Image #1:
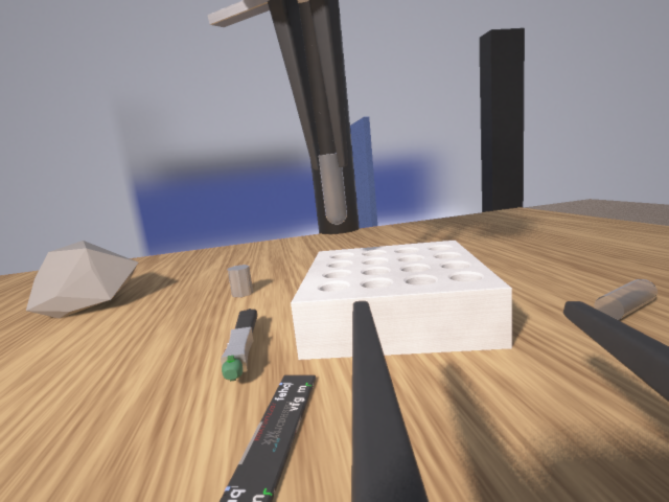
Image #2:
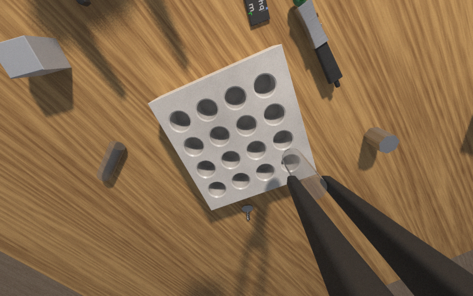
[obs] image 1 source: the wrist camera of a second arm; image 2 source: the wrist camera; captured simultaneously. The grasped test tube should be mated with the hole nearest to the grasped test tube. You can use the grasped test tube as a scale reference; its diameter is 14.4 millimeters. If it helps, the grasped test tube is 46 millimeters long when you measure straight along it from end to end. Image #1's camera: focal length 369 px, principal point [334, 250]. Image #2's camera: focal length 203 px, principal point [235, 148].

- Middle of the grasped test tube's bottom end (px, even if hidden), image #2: [289, 154]
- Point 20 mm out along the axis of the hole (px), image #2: [289, 150]
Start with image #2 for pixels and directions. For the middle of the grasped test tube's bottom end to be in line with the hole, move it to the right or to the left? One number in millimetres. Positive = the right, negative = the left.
2.1
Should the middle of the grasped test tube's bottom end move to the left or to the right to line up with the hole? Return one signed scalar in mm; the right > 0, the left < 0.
2.1
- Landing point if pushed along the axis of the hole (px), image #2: [280, 139]
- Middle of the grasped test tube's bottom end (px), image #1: [337, 223]
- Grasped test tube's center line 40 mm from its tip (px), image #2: [309, 183]
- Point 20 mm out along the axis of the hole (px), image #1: [336, 235]
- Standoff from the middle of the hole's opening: 28.3 mm
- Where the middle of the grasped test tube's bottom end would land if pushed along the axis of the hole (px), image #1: [341, 264]
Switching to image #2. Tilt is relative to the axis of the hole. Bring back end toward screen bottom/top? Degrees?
Toward screen bottom, 3.2°
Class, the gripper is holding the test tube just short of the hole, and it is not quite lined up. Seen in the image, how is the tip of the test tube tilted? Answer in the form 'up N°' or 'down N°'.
down 3.2°
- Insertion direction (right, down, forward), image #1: [0.10, 0.97, 0.22]
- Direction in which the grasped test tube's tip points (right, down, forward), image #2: [-0.02, -0.37, 0.93]
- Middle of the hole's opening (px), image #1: [339, 263]
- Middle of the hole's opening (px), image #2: [283, 140]
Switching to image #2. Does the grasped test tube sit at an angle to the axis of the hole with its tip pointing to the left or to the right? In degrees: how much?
Right, 0.7 degrees
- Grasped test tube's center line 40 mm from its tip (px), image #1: [330, 163]
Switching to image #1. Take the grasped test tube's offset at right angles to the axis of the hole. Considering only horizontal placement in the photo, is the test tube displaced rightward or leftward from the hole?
It's displaced rightward.
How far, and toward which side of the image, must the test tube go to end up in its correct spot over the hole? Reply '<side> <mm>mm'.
left 1.5mm
